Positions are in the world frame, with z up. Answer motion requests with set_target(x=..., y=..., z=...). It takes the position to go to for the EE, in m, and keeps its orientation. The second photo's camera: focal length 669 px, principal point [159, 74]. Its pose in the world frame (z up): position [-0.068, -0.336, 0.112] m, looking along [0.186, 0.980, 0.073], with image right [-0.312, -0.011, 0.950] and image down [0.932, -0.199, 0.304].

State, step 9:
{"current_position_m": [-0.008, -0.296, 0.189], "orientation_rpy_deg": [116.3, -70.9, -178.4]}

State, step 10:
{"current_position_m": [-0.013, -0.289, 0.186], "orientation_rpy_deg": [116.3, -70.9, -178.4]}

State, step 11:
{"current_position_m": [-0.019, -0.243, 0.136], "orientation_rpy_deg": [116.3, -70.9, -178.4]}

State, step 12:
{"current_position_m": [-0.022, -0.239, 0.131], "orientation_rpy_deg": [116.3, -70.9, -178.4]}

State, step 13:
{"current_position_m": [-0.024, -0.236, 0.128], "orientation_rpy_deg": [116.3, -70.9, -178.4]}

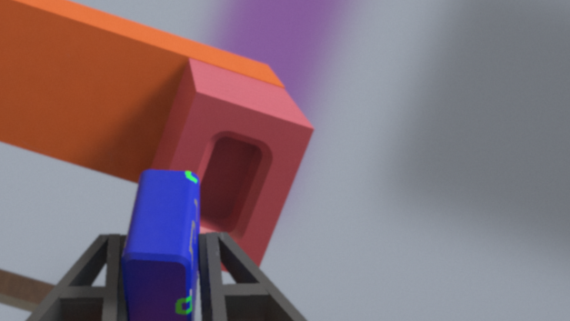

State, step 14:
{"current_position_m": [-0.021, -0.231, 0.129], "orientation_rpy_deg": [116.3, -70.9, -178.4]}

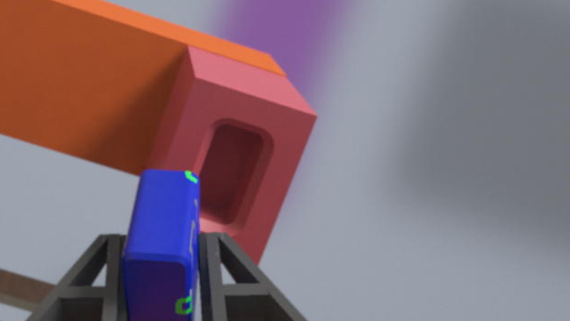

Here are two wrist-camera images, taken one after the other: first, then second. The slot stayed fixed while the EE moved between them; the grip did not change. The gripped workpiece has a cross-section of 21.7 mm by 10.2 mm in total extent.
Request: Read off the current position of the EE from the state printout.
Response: [-0.021, -0.231, 0.129]
